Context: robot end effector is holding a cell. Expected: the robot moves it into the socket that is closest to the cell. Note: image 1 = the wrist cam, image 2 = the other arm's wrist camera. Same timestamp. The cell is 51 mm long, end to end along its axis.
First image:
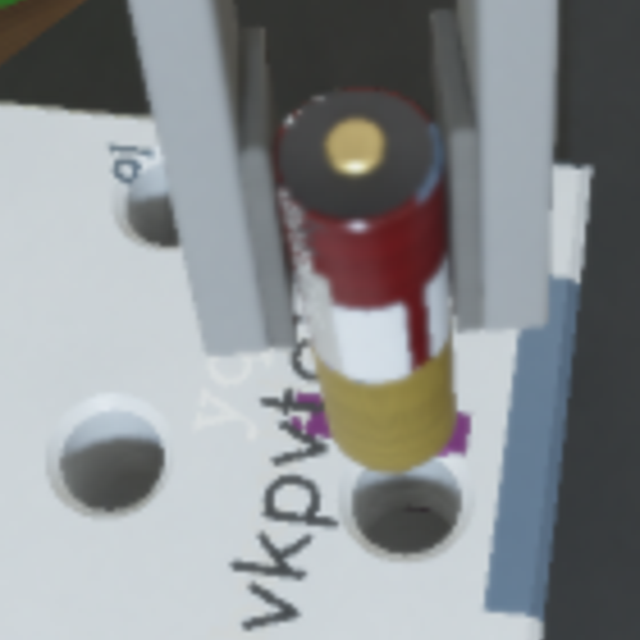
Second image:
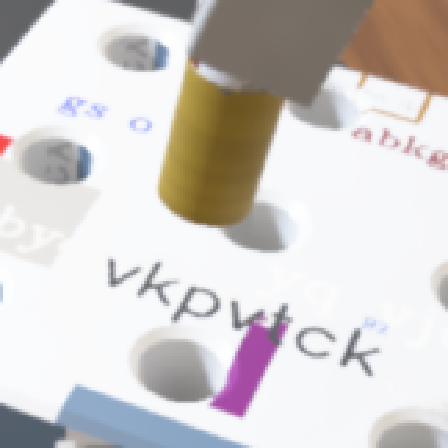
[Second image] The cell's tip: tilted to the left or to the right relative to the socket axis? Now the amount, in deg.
Left, 4°

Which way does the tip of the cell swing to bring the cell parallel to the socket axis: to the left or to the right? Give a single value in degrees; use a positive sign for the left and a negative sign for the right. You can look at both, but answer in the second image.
-4

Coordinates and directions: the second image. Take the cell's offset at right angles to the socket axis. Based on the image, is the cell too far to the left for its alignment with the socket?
Yes

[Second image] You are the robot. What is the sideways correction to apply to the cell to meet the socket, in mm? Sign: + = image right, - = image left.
+1 mm
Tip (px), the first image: [392, 415]
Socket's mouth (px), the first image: [405, 497]
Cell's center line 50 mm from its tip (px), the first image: [356, 152]
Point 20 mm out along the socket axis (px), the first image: [401, 445]
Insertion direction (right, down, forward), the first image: [0.01, 0.47, 0.88]
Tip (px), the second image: [204, 197]
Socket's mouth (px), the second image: [183, 363]
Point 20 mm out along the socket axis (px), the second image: [199, 271]
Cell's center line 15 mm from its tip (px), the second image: [228, 109]
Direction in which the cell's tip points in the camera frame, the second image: [-0.12, 0.64, 0.76]
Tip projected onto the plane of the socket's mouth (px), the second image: [175, 359]
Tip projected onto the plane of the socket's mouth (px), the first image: [401, 506]

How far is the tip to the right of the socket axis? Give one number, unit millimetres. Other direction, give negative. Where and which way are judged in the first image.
-1

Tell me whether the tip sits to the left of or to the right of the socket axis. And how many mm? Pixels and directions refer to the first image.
Left, 1 mm
